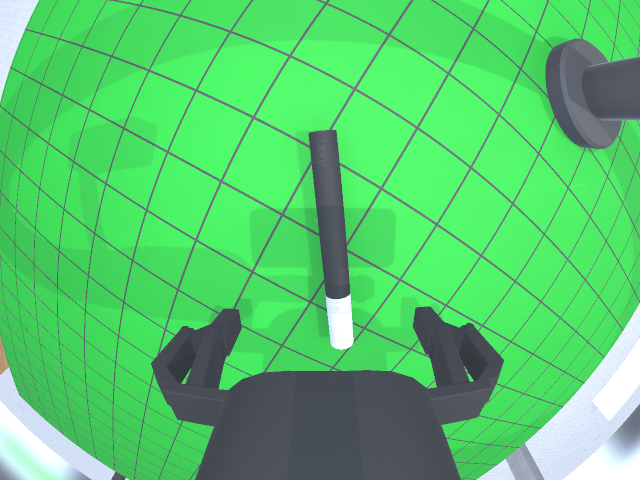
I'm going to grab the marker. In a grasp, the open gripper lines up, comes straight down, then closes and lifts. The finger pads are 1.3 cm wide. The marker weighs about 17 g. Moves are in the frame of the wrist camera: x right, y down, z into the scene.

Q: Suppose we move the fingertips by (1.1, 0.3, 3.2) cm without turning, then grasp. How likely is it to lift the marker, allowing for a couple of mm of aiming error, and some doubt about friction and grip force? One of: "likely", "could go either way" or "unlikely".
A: likely

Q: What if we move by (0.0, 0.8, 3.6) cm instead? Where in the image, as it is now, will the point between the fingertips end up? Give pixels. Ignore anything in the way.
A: (325, 317)

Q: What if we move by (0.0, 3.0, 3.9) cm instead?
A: (325, 345)
